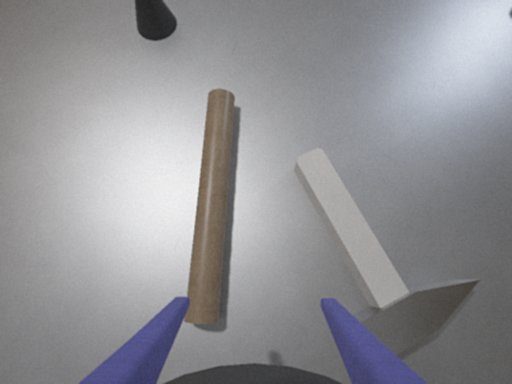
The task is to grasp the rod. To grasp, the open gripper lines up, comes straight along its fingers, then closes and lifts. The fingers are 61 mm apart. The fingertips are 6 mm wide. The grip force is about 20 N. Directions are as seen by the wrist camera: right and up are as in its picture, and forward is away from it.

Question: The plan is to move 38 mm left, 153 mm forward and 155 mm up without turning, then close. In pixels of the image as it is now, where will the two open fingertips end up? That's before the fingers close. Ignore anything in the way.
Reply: (186, 87) and (247, 88)

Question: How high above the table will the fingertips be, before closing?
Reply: 26 mm

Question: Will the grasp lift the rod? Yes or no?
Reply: No
